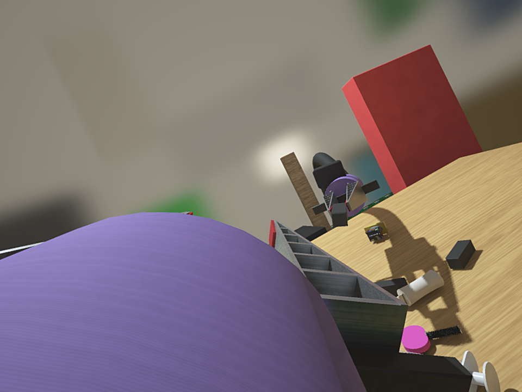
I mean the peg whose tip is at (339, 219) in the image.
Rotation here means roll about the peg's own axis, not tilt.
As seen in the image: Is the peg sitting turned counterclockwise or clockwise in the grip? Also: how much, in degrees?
Clockwise, 18 degrees
